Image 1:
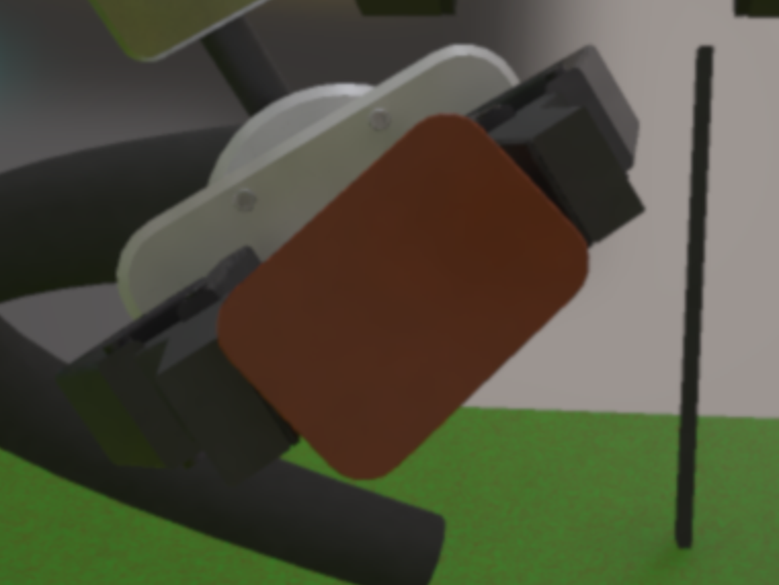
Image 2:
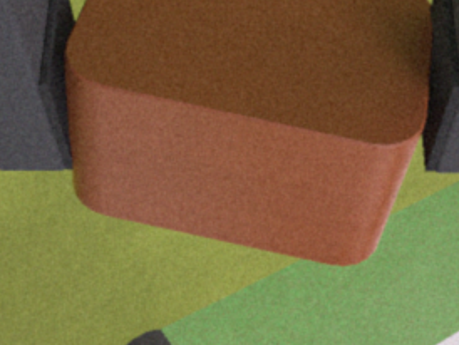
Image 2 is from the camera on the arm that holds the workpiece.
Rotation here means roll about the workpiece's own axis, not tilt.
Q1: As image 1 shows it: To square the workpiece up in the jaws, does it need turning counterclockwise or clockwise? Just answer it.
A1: Clockwise
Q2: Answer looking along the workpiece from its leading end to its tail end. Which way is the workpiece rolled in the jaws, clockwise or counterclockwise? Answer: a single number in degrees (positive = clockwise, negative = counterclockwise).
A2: -10
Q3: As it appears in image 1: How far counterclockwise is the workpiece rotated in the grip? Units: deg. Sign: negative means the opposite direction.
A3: +10
